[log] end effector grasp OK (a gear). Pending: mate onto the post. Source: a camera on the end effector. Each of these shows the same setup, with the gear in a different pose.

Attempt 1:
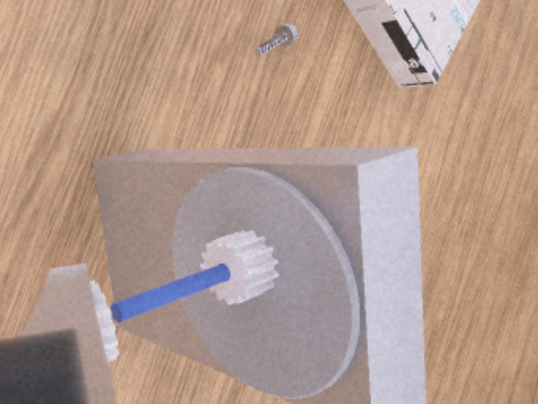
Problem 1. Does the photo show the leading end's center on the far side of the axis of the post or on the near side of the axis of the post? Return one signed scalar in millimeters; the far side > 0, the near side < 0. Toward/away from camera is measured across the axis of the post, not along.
-9
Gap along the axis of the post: 9 mm

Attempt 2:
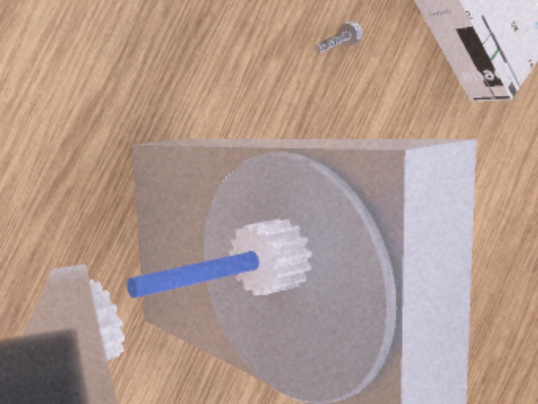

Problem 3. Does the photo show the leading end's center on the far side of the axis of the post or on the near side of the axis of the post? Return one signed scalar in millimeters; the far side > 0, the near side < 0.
+2
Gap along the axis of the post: 9 mm

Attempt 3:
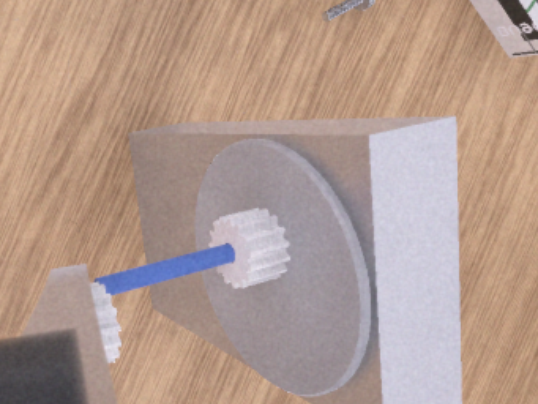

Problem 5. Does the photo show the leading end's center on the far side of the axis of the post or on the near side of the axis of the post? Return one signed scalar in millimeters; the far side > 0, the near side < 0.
-1
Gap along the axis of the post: 1 mm

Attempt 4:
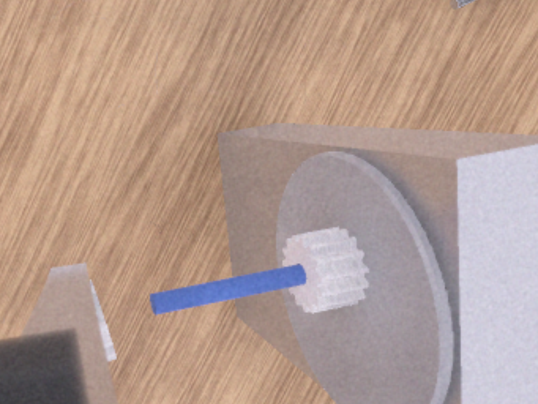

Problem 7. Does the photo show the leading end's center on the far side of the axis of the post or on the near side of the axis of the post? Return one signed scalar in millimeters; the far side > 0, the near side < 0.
+1
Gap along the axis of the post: 14 mm

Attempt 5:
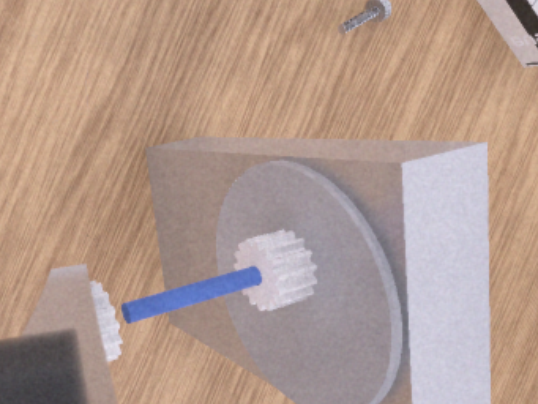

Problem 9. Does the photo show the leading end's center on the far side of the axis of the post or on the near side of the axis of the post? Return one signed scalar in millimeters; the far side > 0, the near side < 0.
0
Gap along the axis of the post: 6 mm

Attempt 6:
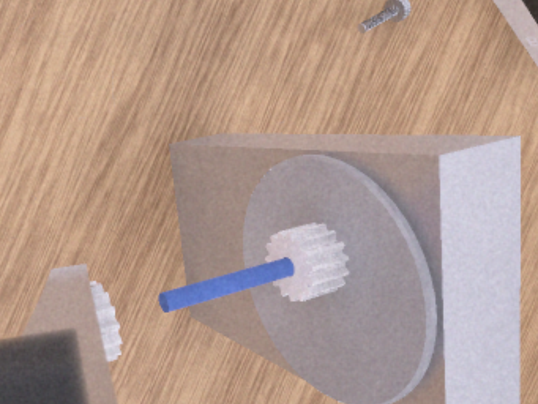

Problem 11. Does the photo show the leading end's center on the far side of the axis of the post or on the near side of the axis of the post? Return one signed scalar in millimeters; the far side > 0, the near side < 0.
0
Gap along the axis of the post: 18 mm

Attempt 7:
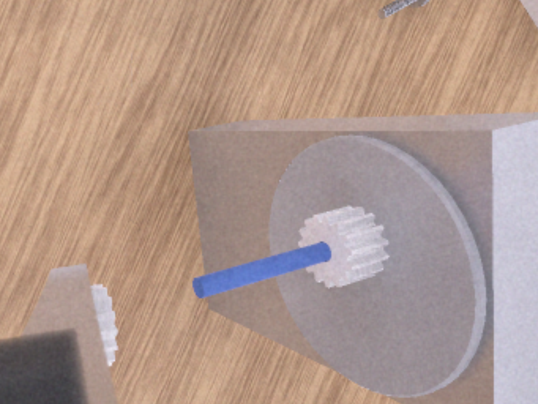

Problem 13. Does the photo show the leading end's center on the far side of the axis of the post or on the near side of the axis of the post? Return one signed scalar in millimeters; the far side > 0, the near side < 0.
+10
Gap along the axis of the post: 25 mm

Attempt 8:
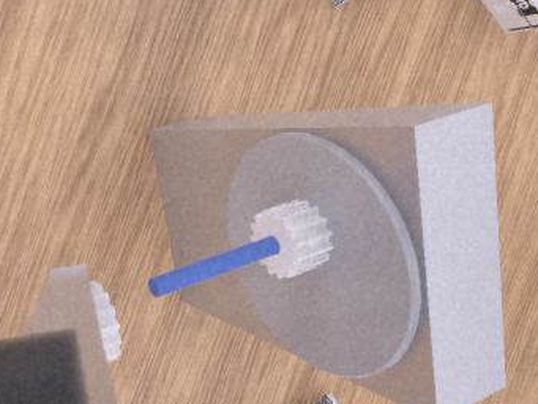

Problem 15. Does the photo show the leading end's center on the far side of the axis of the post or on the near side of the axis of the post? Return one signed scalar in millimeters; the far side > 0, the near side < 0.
-1
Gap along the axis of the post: 17 mm
